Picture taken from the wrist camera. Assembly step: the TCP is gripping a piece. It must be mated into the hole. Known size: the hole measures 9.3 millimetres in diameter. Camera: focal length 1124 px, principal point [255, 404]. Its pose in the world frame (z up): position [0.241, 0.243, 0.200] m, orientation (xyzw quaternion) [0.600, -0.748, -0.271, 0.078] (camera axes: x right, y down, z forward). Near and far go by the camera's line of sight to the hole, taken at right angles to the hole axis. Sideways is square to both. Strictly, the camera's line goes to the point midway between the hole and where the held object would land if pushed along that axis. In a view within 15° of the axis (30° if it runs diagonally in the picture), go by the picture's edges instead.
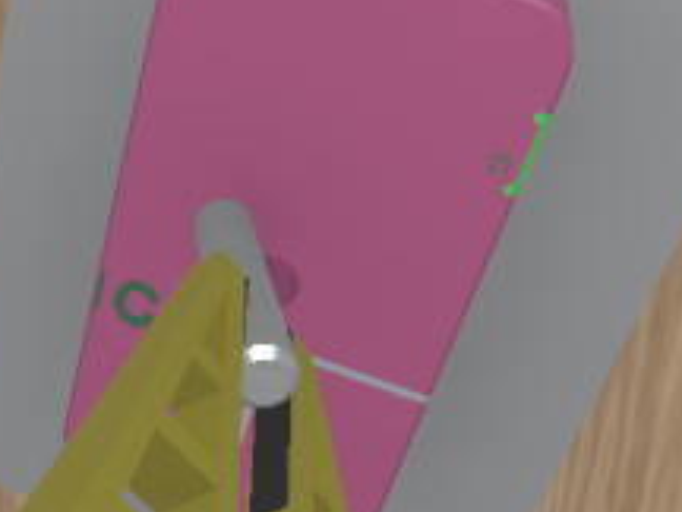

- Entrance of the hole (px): [271, 282]
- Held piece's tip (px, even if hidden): [221, 222]
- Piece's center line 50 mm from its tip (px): [263, 378]
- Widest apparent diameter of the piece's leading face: 40 px
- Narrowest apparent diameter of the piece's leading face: 37 px
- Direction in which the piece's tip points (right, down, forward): [-0.13, -0.52, 0.84]
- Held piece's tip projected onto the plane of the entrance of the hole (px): [223, 219]
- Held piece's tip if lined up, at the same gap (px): [270, 285]
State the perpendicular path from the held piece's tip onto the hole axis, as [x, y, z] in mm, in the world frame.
[-12.1, -4.8, 0.0]
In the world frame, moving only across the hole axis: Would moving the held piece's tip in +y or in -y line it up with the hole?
-y
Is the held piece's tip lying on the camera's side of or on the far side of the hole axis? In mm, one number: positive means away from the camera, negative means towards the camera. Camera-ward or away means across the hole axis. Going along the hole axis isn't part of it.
-5.6
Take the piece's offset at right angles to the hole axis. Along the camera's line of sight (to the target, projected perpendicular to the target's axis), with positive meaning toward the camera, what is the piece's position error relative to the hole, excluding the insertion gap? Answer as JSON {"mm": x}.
{"mm": 5.6}
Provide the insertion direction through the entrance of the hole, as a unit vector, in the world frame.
[0.00, 0.00, -1.00]
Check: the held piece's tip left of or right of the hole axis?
Left
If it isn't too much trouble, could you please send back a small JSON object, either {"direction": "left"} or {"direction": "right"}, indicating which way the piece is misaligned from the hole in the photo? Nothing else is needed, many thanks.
{"direction": "left"}
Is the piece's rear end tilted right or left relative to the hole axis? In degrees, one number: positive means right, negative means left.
17.7
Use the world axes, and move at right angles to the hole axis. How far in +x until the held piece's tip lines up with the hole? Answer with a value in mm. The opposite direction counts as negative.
-12.1
